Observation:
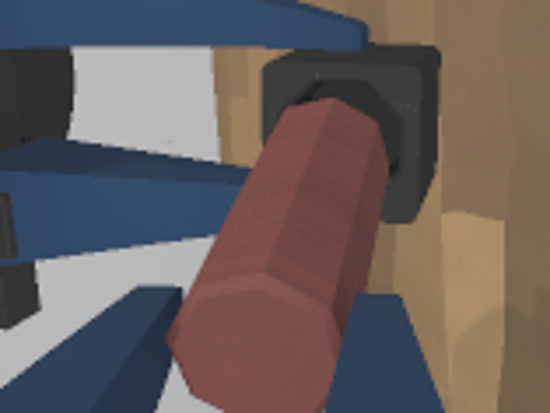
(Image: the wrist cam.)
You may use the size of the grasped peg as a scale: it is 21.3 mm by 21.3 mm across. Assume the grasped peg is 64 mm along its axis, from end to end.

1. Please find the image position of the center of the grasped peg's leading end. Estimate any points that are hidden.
[327, 154]
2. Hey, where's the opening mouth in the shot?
[339, 143]
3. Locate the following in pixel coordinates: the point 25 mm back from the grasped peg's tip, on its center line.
[305, 215]
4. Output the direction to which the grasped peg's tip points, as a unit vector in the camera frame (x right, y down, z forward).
[0.02, -0.51, 0.86]
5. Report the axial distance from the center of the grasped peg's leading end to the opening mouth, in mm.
6.1
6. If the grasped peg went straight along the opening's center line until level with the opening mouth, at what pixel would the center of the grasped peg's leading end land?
[334, 146]
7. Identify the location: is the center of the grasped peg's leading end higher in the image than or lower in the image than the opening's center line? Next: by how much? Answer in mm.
0.6 mm lower
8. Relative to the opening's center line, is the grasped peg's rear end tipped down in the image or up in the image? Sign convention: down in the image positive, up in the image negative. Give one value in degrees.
8.4
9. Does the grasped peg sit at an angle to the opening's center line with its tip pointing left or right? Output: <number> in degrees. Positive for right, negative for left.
-4.6
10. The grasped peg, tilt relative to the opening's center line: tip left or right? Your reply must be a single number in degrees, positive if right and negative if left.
-4.6
